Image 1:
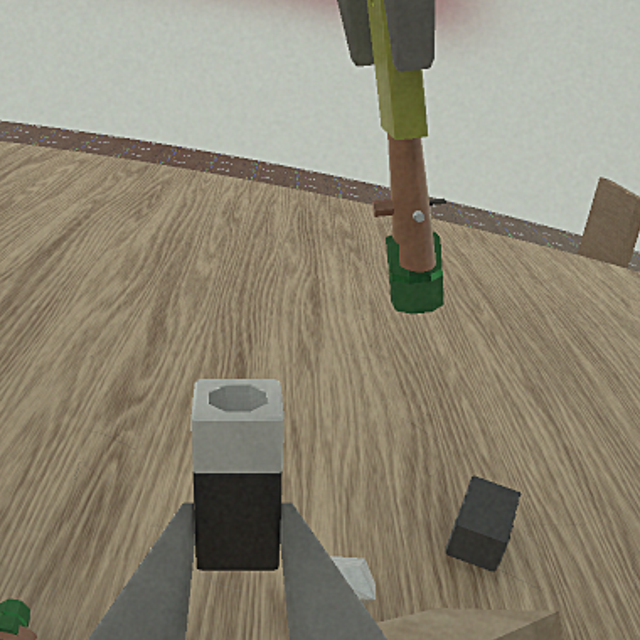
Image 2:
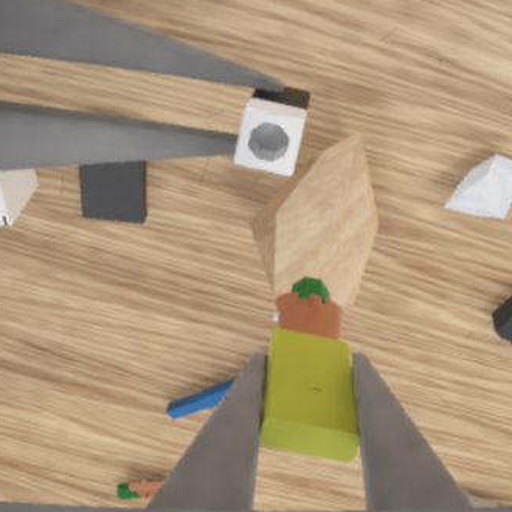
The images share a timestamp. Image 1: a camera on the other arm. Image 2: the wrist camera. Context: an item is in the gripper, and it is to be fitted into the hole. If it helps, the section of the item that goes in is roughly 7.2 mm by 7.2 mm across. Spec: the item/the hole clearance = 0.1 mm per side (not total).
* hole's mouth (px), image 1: (237, 397)
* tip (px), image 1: (417, 304)
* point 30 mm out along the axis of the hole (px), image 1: (237, 165)
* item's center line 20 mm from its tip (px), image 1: (406, 166)
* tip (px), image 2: (309, 294)
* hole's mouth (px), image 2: (268, 142)
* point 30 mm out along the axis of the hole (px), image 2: (248, 199)
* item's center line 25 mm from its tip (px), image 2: (309, 347)
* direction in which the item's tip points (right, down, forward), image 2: [0.00, -0.36, 0.93]
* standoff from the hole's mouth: 7.7 mm
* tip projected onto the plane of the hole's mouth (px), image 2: (311, 276)
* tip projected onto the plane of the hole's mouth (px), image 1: (412, 354)
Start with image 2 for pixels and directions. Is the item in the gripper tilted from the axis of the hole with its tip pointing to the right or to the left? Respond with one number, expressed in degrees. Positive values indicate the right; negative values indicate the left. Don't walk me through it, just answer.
-1.5
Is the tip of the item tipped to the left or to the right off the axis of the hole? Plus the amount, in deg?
1.5 degrees left
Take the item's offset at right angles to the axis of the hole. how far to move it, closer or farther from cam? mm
closer, 25.7 mm
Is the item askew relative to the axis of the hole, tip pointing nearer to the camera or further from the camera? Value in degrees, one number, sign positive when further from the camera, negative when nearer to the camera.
8.2
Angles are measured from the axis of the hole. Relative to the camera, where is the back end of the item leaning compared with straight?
Toward the camera
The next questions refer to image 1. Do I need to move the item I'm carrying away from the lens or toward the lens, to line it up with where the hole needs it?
I need to move it toward the lens.
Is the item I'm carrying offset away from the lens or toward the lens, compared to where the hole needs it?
It's offset away from the lens.
